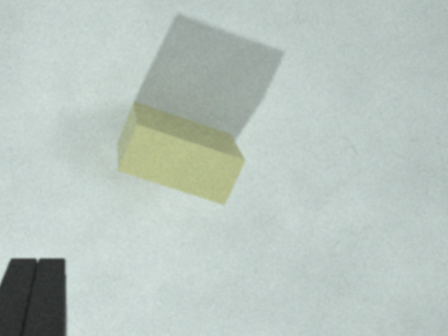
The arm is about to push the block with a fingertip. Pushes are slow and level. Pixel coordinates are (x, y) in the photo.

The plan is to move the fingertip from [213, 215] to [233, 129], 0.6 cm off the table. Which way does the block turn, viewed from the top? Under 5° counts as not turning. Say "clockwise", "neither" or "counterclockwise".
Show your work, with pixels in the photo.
In the photo, it goes mostly up.
The center of mass is at [177, 151]. Projected to the push's height, it's at [175, 143].
The push's line passes right of the center of mass.
Pushing up, right of the center of mass, turns it counterclockwise.
Answer: counterclockwise
